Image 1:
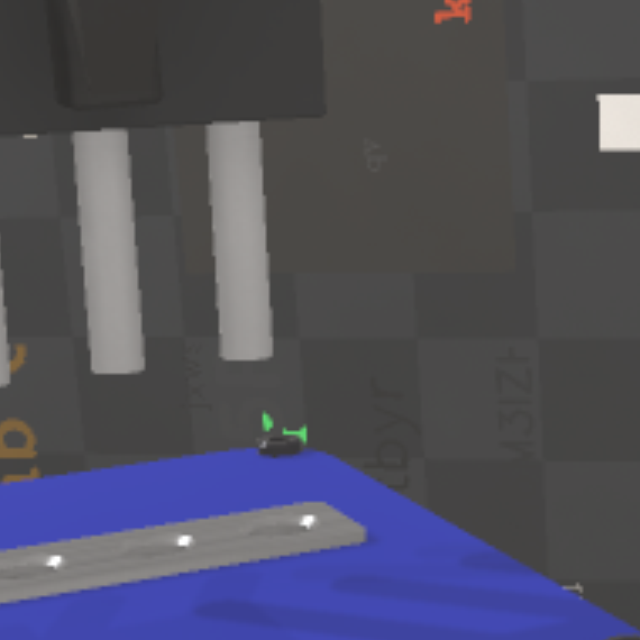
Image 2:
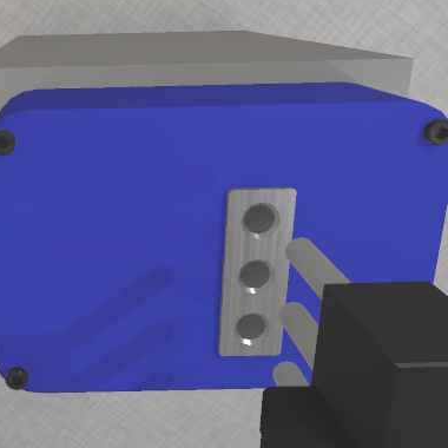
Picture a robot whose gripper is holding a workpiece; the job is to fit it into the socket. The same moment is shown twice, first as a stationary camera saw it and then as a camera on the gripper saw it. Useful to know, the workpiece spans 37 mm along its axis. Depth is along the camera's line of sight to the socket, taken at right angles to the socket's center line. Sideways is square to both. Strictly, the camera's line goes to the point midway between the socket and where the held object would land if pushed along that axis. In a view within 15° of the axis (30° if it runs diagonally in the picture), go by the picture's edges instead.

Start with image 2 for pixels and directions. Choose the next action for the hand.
Shift the workpiece 1.5 mm left and 0.8 mm farther from the camera. Then slide it straight in.
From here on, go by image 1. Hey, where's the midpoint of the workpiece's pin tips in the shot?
[118, 369]
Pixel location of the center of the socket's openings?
[154, 545]
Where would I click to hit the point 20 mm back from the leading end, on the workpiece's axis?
[100, 141]
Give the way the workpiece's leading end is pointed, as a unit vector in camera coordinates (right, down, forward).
[0.03, 0.96, 0.27]
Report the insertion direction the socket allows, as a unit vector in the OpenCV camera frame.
[0.05, 0.96, 0.29]
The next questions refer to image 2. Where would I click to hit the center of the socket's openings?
[256, 276]
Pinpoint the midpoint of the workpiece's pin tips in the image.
[292, 313]
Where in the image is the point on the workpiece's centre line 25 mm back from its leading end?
[369, 423]
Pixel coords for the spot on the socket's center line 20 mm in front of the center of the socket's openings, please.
[295, 333]
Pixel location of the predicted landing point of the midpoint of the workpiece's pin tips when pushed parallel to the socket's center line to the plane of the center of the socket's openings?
[260, 269]
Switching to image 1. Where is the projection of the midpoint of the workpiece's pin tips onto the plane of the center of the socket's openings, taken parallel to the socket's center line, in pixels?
[136, 546]
